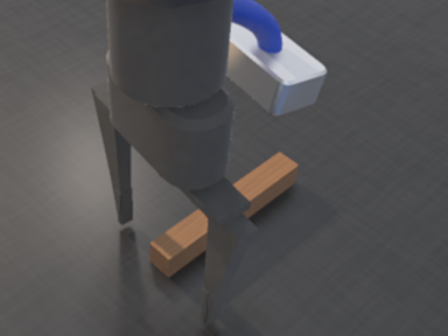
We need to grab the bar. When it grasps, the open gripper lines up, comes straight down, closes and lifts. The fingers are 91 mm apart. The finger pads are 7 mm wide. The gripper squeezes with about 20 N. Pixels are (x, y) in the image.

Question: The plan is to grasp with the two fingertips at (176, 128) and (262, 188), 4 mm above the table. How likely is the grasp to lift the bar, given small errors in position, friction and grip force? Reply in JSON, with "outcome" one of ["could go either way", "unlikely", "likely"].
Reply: {"outcome": "unlikely"}
